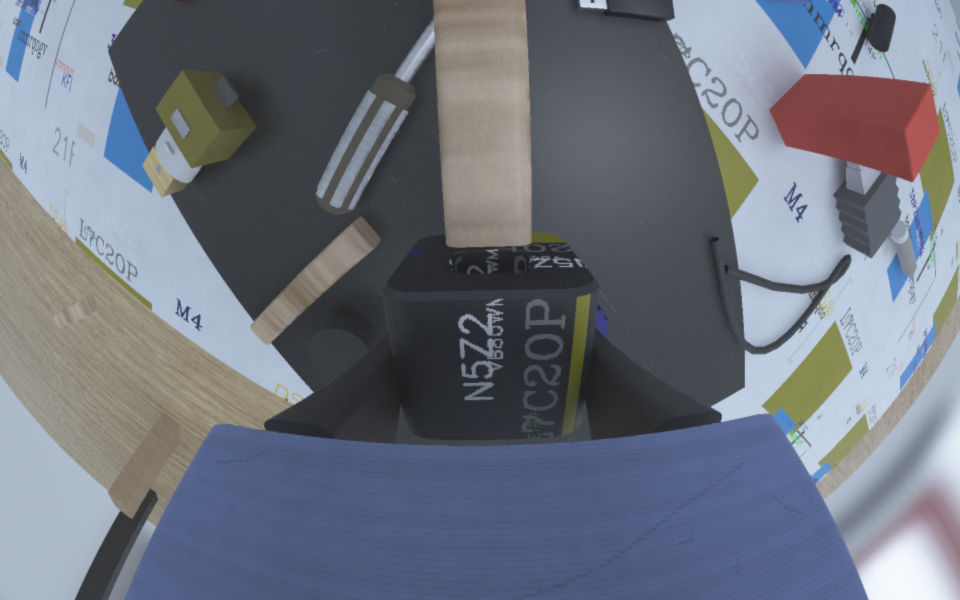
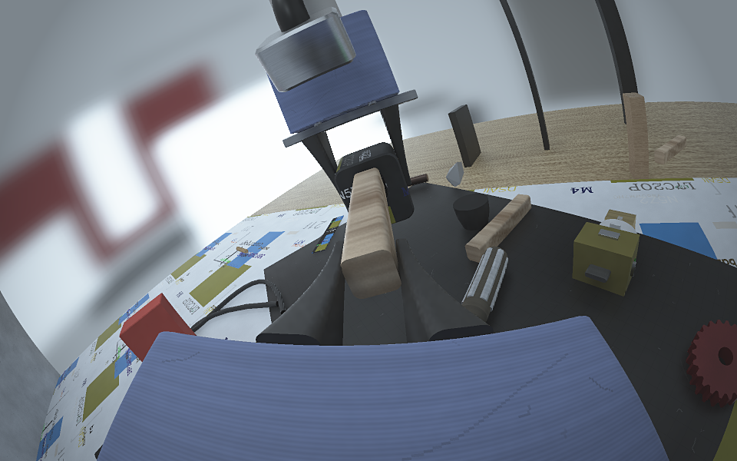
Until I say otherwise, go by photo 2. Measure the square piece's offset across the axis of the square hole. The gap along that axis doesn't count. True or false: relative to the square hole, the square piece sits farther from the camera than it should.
False
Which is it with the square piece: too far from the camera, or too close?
Too close to the camera, 6.8 mm.
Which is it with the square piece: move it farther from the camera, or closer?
Move it farther from the camera, 6.8 mm.
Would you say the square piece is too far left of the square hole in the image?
Yes
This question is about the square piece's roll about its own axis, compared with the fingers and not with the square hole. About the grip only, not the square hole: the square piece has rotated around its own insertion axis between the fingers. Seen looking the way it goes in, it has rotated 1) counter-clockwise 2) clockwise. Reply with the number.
1
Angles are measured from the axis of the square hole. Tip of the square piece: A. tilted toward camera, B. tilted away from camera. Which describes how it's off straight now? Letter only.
B
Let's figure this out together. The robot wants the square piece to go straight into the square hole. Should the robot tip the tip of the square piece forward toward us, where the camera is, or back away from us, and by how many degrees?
Forward toward us, 2 degrees.
